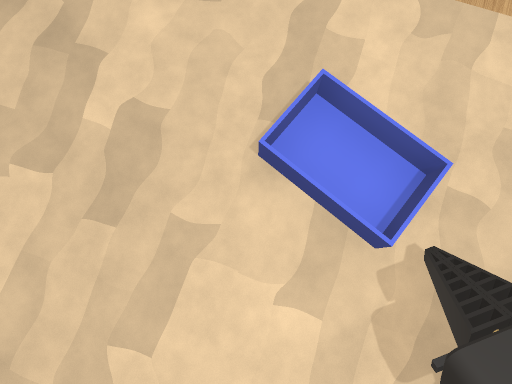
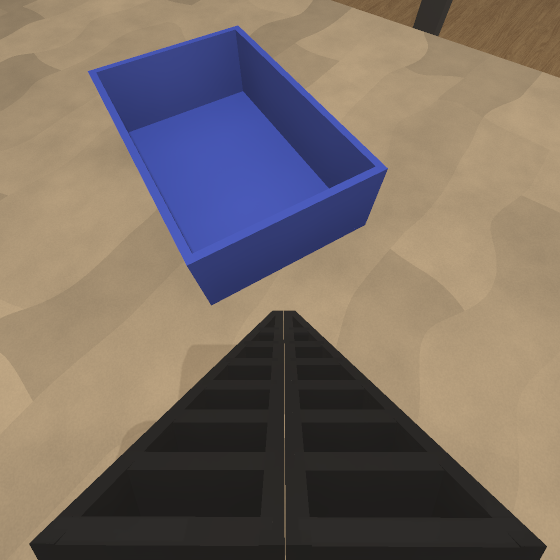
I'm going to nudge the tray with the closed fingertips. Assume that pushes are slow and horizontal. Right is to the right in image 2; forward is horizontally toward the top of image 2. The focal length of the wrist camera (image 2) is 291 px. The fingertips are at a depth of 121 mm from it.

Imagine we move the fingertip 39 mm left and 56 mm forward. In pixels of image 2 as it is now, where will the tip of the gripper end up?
(206, 218)

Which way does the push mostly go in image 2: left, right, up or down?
up

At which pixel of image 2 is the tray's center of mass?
(228, 156)

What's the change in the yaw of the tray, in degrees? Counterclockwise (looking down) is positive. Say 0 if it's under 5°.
-11

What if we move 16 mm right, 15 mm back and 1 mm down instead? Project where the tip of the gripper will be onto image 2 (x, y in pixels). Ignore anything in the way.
(325, 364)

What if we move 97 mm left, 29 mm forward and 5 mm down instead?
(80, 270)

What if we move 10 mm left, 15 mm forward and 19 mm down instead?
(263, 308)
